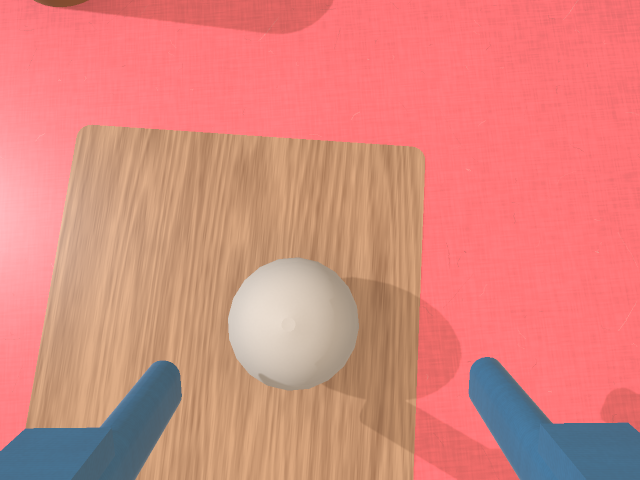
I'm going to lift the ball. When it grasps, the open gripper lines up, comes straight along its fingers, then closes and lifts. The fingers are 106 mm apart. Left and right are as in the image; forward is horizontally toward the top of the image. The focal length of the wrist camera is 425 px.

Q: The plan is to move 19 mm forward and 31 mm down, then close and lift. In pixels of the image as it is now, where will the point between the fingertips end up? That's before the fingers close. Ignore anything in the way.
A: (325, 325)

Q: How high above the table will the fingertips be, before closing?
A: 38 mm

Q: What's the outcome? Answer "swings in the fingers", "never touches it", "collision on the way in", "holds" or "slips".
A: holds

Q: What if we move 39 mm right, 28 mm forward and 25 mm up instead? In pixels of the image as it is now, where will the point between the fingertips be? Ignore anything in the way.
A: (446, 306)

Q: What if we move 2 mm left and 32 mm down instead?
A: (320, 369)
